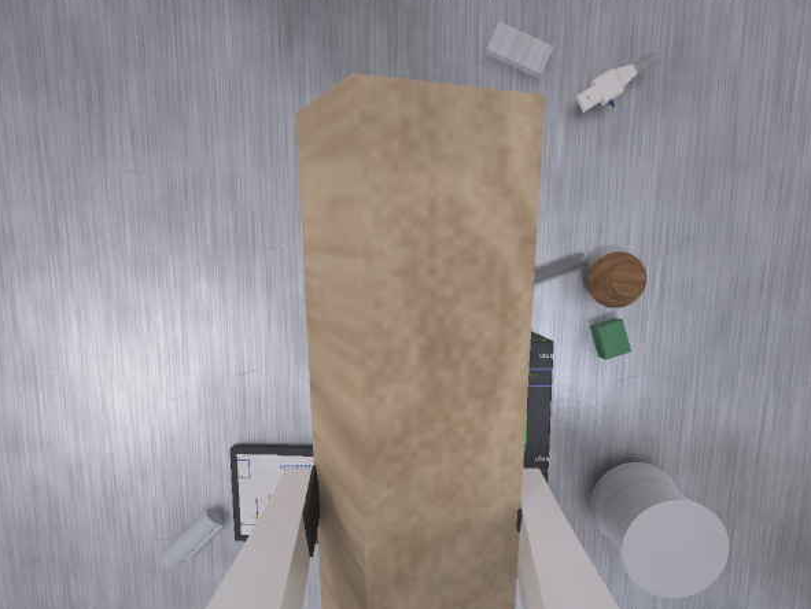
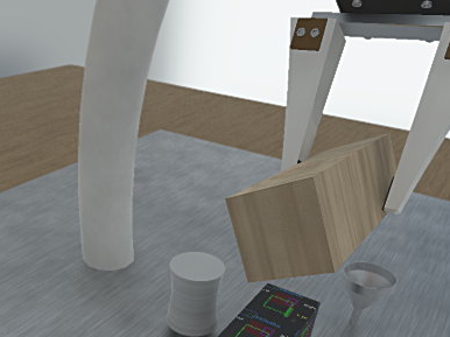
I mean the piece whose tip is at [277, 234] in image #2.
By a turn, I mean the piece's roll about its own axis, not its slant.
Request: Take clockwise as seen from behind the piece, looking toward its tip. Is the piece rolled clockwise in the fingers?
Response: Yes
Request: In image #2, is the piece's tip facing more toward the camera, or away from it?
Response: Toward
